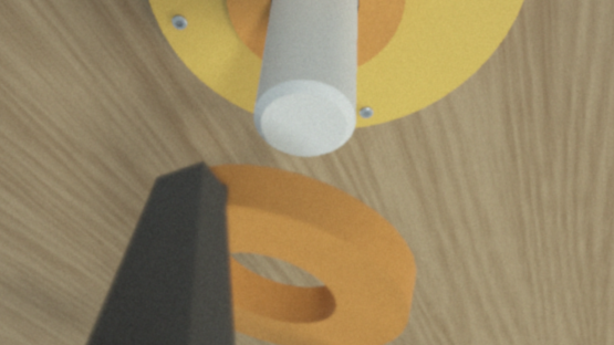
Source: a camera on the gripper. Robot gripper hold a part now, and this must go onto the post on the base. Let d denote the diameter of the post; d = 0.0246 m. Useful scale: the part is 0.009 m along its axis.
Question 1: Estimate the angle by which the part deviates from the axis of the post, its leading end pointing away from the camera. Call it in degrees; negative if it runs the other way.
-2
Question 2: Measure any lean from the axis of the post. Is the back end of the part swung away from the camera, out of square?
Yes
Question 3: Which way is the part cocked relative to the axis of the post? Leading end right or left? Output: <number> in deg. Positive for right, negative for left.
+11
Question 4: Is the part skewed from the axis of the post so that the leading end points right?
Yes
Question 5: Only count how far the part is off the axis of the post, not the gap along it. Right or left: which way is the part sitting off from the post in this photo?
left
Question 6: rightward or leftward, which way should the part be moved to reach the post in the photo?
rightward
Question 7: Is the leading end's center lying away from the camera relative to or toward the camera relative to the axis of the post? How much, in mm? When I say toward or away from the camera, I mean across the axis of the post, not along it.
Toward, 3.2 mm
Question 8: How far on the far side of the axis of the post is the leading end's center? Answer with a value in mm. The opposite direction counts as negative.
-3.2
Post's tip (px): (303, 126)
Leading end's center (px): (282, 252)
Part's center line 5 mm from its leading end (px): (275, 274)
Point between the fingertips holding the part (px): (276, 271)
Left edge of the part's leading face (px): (159, 220)
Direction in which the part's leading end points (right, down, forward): [0.28, -0.81, 0.52]
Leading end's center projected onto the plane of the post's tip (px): (296, 115)
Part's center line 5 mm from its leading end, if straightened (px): (280, 274)
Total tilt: 11°
